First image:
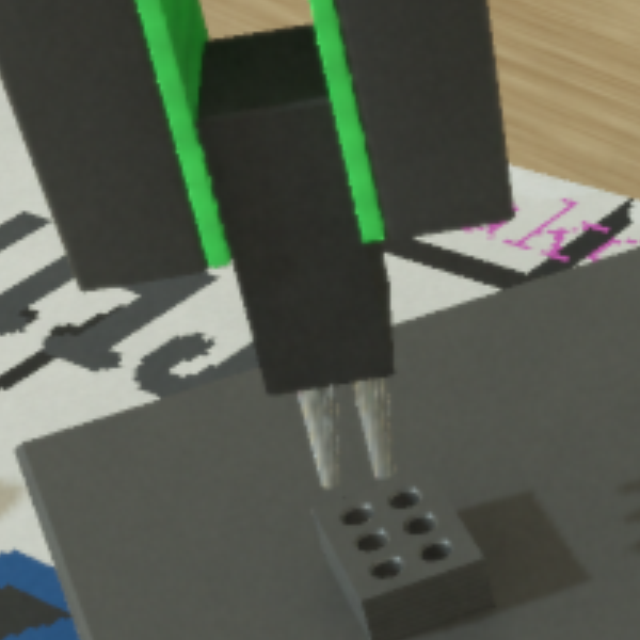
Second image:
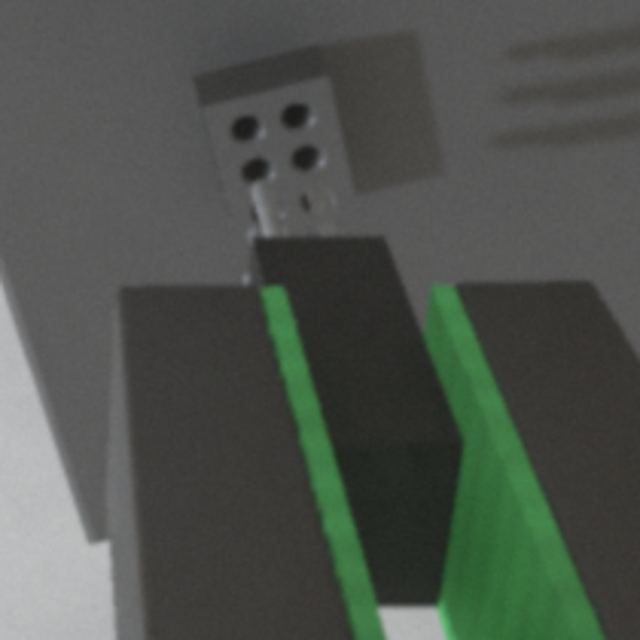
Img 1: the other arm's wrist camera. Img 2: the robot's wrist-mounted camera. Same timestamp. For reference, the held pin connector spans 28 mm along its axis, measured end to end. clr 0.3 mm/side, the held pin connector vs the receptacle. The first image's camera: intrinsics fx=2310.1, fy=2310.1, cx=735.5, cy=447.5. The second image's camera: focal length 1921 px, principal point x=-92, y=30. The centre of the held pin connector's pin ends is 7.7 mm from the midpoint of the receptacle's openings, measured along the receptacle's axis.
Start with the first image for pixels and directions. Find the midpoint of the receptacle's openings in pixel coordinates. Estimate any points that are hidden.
x=396, y=532

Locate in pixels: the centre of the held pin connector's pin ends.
x=357, y=447

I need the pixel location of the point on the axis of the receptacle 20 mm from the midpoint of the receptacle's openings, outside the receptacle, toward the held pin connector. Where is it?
x=337, y=284

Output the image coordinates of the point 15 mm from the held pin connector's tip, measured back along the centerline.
x=310, y=254

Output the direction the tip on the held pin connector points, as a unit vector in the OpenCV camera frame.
[0.10, 0.81, 0.57]

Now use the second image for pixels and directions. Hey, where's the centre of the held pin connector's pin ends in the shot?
x=285, y=233

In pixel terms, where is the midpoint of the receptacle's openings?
x=282, y=165

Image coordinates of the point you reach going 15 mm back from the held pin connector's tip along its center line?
x=329, y=377

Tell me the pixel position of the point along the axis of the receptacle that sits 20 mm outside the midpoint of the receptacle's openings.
x=340, y=342

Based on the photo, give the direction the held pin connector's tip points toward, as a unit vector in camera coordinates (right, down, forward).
[0.00, -0.47, 0.88]

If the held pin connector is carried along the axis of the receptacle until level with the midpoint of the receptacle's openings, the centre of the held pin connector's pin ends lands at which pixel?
x=265, y=171

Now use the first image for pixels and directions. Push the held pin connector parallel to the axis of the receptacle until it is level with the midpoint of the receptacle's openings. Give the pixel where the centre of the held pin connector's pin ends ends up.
x=379, y=538

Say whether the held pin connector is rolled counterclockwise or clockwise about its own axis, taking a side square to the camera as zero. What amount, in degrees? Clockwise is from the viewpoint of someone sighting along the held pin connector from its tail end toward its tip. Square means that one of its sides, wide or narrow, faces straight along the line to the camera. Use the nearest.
7° clockwise

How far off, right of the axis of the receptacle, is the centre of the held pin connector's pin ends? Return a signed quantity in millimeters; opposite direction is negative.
-1.2

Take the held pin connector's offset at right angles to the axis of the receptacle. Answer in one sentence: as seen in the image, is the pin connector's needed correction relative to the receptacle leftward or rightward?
Its needed correction is rightward.

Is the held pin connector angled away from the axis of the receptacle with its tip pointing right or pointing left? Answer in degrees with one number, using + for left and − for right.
0

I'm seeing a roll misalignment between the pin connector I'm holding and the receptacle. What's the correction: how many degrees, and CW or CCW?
16° CCW

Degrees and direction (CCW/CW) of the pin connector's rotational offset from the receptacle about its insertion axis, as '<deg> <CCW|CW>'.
16 CW
